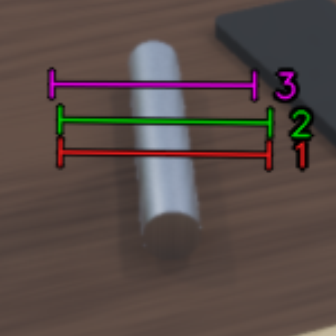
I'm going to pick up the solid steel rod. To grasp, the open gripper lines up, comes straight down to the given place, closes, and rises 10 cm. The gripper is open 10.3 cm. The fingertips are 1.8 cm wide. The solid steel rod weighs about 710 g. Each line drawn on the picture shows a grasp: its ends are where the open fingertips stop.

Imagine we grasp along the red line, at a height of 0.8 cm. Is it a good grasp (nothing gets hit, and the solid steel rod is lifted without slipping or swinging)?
Yes.
